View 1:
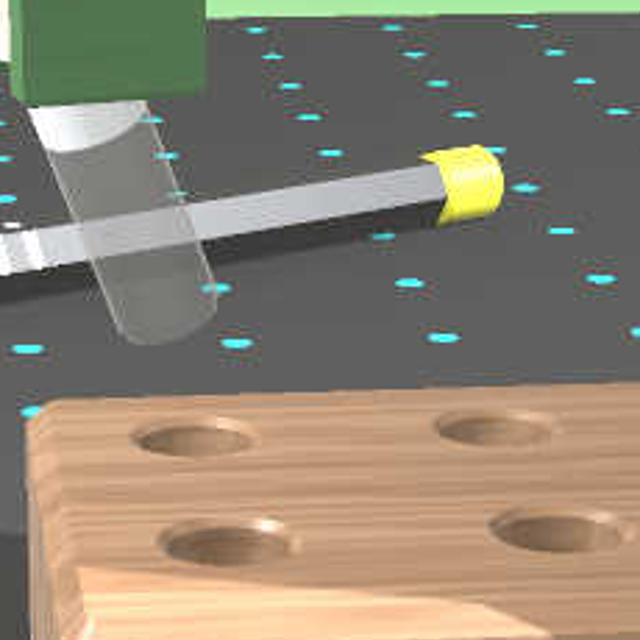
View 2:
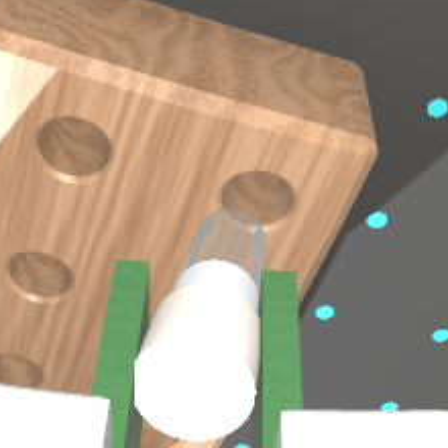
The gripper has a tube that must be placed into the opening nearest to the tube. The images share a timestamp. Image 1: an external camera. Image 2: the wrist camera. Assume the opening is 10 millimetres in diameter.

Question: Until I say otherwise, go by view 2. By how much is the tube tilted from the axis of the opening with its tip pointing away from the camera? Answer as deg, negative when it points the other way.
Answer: 22.3
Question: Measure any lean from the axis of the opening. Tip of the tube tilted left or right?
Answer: Right
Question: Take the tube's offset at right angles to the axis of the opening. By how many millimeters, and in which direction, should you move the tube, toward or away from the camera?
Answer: 3.6 mm away from the camera
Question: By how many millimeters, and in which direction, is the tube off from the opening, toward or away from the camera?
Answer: 3.6 mm toward the camera
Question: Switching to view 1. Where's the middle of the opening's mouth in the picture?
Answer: (195, 436)
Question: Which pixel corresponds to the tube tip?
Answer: (171, 318)
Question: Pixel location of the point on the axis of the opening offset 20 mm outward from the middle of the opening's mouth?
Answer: (195, 208)
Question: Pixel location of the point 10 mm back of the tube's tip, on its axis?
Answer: (130, 216)
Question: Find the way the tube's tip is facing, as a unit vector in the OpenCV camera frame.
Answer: [0.31, 0.80, 0.52]
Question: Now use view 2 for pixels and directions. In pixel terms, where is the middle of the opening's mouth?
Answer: (257, 202)
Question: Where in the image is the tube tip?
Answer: (231, 239)
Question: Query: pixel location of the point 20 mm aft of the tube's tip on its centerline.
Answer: (215, 303)
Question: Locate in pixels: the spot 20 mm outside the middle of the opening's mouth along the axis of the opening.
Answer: (256, 306)
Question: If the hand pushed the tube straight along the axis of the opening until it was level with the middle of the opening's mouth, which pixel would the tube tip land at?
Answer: (234, 182)
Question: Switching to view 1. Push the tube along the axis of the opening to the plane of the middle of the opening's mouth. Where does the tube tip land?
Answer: (171, 452)
